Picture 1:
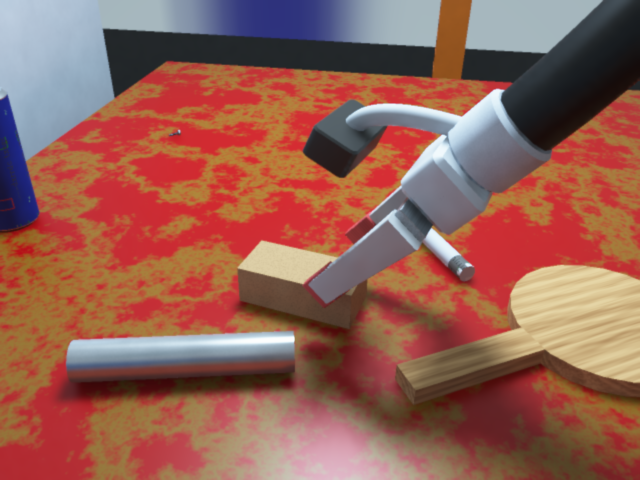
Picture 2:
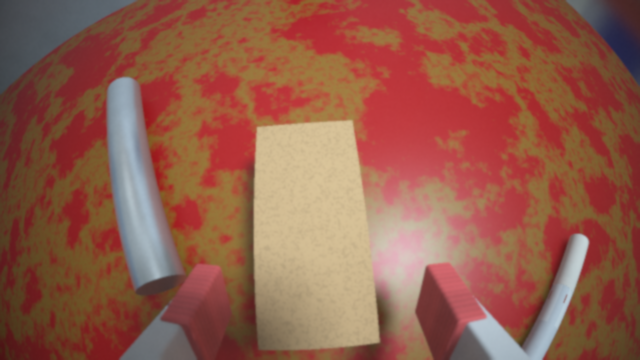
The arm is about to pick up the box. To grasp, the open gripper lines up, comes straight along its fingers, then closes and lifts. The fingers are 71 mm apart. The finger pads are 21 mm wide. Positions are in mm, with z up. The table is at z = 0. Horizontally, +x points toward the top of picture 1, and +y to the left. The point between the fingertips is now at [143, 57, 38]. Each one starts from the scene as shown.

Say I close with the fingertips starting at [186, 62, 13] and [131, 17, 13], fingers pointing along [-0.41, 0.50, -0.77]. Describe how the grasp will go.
It slips out as the fingers close.

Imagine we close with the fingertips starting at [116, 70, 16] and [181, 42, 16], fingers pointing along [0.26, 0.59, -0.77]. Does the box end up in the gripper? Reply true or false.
true

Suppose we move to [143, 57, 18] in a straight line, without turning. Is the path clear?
Yes

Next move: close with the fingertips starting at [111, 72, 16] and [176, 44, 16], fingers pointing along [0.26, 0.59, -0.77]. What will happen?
It's held firmly, and lifts cleanly.

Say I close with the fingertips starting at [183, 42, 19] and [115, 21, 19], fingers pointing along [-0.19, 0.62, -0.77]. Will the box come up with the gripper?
No.

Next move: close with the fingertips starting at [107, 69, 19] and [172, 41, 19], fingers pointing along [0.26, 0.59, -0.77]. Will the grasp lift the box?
Yes.

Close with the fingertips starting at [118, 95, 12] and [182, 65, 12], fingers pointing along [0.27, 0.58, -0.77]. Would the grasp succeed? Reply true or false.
true

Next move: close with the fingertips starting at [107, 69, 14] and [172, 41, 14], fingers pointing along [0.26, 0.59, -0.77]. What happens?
It's held firmly, and lifts cleanly.

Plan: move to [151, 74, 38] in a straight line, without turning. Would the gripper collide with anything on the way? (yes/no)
no

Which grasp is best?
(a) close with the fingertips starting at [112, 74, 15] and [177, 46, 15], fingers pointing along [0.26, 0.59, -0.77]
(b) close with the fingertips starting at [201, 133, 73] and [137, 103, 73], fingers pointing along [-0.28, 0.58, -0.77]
(a)
